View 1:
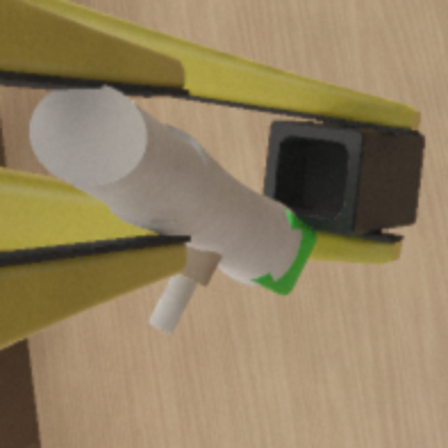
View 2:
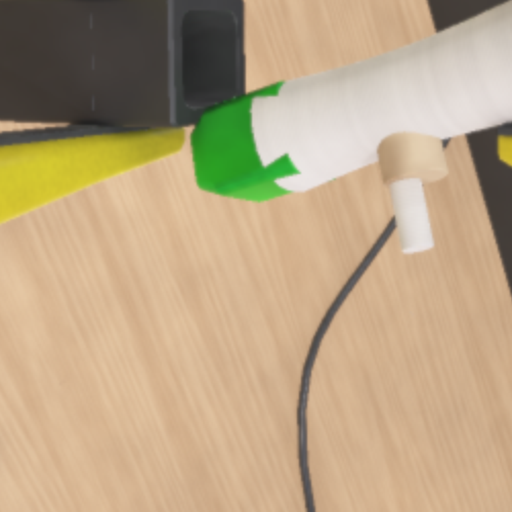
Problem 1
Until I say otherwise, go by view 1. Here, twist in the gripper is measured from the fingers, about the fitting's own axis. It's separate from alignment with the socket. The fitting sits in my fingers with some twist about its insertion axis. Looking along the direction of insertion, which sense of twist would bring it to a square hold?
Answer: Counterclockwise
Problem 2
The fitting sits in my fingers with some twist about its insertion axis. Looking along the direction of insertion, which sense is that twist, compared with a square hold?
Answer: Clockwise
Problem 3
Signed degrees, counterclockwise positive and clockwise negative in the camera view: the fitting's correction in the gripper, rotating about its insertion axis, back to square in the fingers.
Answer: 23°
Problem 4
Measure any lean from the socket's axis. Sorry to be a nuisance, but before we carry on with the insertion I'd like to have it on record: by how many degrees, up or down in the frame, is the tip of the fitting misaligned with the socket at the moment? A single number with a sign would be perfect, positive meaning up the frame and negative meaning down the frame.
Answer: -17°
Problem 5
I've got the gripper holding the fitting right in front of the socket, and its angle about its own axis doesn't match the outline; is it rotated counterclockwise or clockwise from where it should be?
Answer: It's rotated 14° clockwise from where it should be.
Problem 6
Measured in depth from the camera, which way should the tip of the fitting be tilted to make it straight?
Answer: Toward the camera
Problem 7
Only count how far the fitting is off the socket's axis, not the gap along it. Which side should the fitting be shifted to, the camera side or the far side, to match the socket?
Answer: The camera side, 5 mm.
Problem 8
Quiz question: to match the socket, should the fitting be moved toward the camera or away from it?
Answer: Toward it
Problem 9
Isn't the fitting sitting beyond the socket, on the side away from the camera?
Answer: Yes
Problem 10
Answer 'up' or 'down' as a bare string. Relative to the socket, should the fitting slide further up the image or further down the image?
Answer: up
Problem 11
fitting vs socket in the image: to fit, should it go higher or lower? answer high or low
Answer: high
